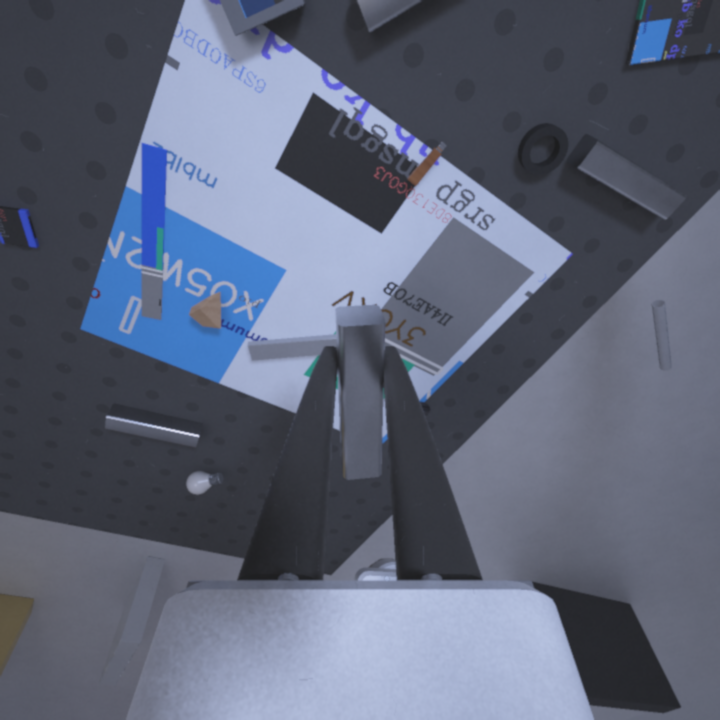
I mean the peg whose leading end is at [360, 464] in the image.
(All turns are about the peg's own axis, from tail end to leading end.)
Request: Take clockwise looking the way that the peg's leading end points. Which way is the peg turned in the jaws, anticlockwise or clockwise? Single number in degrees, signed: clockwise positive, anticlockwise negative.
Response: -7
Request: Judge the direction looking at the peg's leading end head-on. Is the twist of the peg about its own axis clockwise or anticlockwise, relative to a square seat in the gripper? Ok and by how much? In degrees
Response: 7° clockwise
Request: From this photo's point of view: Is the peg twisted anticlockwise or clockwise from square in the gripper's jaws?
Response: Anticlockwise
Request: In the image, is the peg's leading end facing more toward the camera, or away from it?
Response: Away
